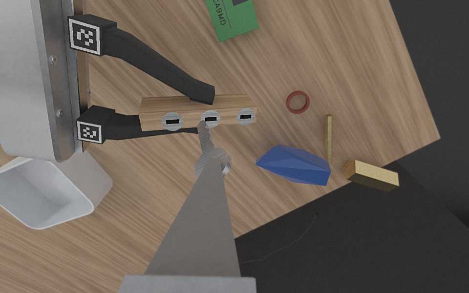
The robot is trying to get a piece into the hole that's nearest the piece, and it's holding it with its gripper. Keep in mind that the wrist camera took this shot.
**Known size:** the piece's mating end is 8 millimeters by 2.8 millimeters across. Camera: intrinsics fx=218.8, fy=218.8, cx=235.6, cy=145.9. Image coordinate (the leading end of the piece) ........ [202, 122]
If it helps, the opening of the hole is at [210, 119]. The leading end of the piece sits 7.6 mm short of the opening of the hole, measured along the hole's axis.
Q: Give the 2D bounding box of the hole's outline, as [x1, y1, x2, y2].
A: [204, 116, 216, 121]

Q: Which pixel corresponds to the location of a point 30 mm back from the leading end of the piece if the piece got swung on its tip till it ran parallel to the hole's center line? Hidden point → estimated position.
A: [209, 146]

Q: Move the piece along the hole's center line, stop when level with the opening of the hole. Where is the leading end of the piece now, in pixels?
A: [201, 117]

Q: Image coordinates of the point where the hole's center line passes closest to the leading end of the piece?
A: [212, 124]

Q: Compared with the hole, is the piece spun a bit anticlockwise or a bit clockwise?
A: anticlockwise

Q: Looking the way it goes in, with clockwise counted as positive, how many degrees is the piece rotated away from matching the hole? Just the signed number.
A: -32

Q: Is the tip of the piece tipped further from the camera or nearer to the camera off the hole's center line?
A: Nearer

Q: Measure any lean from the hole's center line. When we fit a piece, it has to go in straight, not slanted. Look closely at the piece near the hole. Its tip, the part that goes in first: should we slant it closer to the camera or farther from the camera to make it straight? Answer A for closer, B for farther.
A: B

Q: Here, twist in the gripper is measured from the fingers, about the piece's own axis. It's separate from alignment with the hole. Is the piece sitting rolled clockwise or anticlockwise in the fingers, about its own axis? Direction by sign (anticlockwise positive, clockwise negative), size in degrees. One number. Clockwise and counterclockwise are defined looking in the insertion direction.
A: 32

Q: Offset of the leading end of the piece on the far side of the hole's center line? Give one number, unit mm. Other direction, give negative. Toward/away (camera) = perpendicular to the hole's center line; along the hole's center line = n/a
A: -3.6
